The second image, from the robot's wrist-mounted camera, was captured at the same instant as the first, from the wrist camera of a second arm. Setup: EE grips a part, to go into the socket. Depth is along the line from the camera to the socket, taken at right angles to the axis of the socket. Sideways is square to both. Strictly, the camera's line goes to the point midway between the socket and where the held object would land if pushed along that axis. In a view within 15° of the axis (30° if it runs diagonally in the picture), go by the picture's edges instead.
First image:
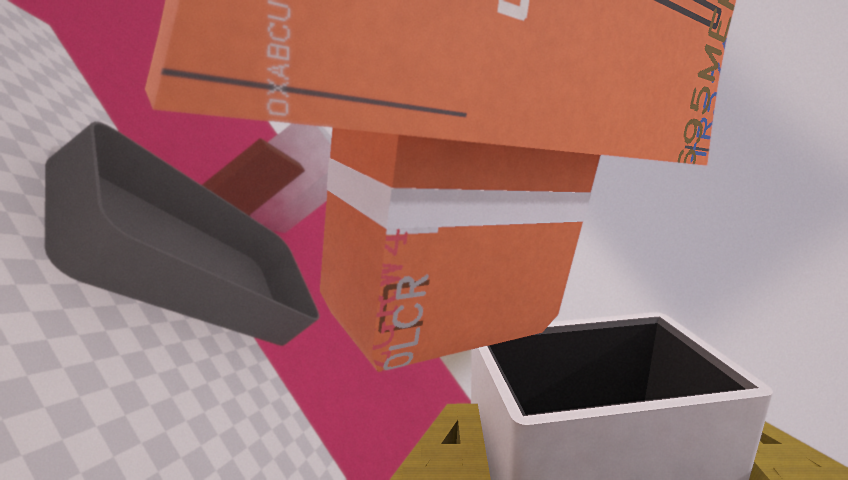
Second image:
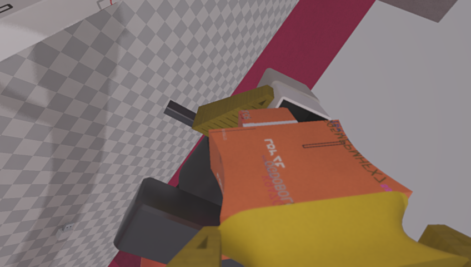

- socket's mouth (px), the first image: (603, 357)
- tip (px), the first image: (439, 322)
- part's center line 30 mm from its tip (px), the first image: (487, 41)
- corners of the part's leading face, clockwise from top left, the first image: (331, 312), (479, 290), (542, 332), (378, 372)
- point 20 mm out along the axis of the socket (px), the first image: (621, 213)
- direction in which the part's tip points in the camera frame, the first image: [-0.14, 0.94, 0.30]
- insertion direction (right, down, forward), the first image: [0.03, 0.95, 0.31]
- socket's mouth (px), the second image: (297, 123)
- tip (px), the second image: (260, 119)
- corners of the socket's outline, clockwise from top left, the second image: (283, 100), (327, 120), (310, 143), (268, 126)
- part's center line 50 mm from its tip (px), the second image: (299, 195)
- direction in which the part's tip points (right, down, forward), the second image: [-0.16, -0.56, 0.82]
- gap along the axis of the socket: 9.1 mm
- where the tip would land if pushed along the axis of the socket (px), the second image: (259, 111)
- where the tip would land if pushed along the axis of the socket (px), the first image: (440, 388)

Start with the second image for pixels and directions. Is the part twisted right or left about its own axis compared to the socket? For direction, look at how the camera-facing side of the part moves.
left

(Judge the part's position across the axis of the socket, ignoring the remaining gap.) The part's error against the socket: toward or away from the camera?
Toward

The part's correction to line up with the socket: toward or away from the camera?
Away

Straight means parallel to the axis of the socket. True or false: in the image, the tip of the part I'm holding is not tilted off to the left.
False

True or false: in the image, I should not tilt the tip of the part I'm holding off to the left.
True

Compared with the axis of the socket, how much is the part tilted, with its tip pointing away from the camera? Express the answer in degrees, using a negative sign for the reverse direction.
-8

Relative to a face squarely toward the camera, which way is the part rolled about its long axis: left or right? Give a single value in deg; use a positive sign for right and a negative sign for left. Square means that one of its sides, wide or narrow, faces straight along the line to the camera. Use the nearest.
27

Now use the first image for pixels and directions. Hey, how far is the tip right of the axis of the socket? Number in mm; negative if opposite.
-19.9

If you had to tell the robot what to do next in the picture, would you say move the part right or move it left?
I'd say move it right.
